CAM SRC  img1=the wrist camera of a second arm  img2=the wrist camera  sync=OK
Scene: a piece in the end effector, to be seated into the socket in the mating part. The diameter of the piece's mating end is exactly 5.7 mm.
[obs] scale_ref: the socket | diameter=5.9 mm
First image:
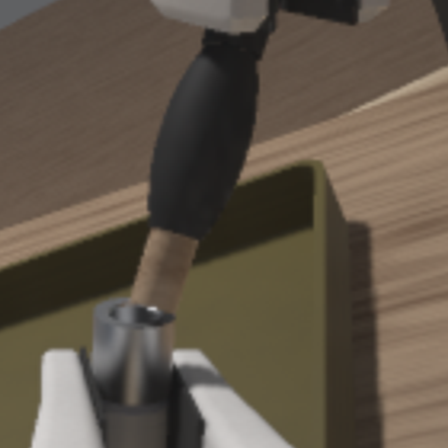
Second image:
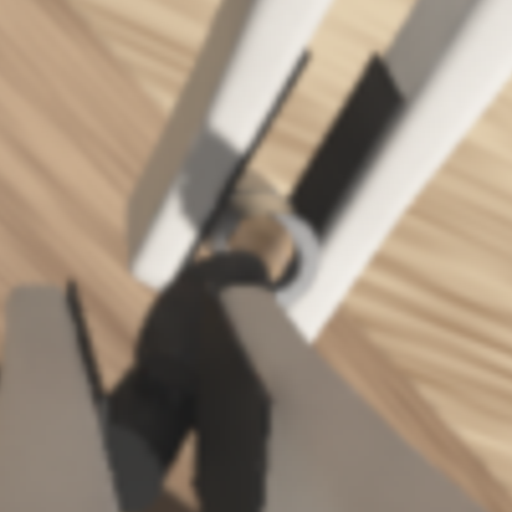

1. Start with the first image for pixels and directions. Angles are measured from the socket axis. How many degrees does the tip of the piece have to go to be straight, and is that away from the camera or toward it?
22°, away from the camera
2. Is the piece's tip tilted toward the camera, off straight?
Yes.
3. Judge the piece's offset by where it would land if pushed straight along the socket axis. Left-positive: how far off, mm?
-2.0 mm
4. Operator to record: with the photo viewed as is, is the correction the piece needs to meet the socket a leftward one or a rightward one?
Leftward
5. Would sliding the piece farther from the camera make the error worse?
No
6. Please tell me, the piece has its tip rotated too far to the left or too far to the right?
Too far to the left.
